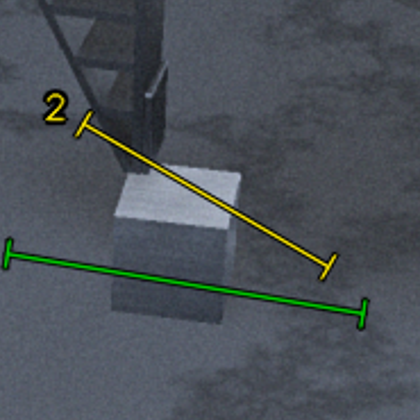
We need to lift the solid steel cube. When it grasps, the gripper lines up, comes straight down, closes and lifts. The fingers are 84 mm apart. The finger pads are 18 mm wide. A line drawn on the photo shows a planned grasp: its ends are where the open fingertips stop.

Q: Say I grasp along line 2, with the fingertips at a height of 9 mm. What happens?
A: A finger catches its edge, and pushes it aside.
